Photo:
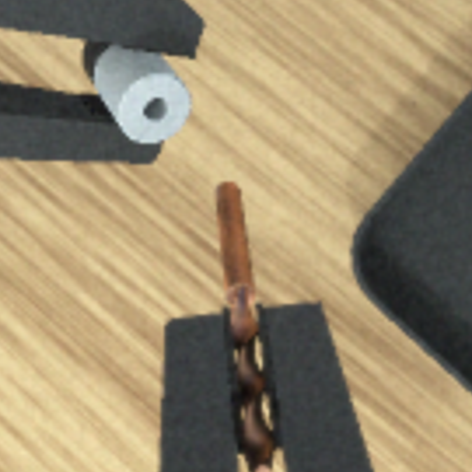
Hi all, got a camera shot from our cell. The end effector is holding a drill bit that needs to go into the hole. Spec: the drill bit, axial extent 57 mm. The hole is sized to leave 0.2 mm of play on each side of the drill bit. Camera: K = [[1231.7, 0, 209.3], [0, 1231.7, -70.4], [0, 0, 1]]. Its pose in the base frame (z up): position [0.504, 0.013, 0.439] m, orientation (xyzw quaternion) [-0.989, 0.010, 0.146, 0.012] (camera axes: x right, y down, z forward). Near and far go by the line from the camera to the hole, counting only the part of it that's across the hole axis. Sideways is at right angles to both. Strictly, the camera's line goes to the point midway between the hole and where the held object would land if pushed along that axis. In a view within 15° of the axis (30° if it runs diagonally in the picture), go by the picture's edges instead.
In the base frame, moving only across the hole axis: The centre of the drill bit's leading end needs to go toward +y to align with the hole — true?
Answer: yes

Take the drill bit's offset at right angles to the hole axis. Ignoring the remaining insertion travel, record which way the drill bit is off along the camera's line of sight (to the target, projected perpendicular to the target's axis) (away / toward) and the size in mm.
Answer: Away, 3.3 mm

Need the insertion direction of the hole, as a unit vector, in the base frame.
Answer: [-0.59, 0.34, -0.73]

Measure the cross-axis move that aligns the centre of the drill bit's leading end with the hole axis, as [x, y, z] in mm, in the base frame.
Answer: [-2.1, 1.6, 2.4]

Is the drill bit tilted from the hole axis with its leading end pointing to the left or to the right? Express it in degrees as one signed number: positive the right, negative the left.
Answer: 15

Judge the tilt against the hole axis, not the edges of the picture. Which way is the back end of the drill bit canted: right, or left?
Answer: It's canted left.

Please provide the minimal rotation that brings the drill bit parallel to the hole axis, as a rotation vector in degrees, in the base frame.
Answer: [2, 16, 6]

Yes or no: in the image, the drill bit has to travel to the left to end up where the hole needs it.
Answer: Yes

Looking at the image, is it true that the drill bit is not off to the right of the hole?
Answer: No

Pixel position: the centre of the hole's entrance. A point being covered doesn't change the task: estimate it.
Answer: (155, 109)

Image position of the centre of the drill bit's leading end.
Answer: (227, 191)

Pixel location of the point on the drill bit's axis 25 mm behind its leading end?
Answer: (240, 294)

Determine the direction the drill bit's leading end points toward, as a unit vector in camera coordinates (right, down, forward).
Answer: [-0.06, -0.34, 0.94]

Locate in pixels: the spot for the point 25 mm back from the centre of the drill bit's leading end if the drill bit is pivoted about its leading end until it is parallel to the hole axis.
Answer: (296, 284)

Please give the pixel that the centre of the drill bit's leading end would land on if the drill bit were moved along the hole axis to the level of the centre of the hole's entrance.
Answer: (172, 117)

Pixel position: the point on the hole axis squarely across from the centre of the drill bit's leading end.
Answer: (209, 183)
